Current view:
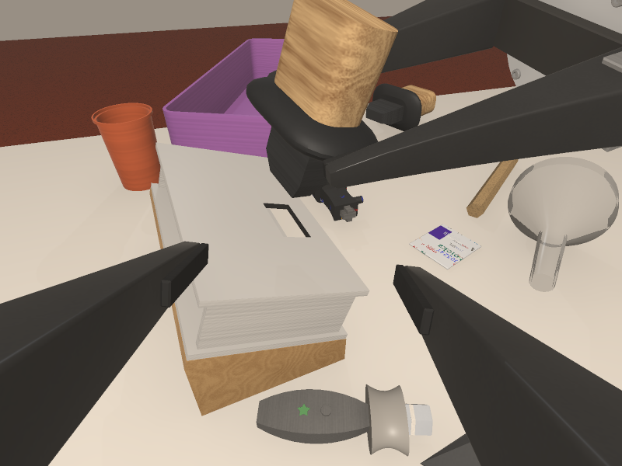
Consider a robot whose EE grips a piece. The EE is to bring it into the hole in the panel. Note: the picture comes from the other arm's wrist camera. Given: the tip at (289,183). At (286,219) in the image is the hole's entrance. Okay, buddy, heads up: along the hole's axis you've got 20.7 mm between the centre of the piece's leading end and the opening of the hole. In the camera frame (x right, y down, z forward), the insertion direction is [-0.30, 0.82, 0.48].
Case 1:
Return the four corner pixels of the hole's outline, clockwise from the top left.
(262,202), (288,204), (311,237), (283,236)
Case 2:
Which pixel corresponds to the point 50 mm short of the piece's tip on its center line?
(327,66)
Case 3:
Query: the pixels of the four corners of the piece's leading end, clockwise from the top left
(270,171), (287,169), (309,195), (292,198)
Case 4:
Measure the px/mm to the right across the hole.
2.1
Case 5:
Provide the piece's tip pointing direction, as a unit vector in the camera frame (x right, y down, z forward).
[-0.30, 0.73, 0.61]
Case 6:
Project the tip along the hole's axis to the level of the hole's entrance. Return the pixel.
(277,223)
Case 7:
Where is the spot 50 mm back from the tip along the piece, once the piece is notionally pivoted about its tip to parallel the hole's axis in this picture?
(327,61)
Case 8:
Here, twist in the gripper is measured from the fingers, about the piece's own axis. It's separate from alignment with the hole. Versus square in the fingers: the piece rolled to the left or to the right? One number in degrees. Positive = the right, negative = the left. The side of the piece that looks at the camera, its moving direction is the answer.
+11
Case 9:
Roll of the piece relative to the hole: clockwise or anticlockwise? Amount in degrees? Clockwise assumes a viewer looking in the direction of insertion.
anticlockwise, 11°
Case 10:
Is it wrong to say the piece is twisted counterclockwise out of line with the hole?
No
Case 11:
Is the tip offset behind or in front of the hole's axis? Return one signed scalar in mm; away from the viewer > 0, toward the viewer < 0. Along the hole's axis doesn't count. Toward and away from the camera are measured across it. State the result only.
-6.4
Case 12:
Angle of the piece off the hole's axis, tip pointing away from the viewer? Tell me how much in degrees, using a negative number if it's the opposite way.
+9
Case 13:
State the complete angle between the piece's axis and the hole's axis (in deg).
9°
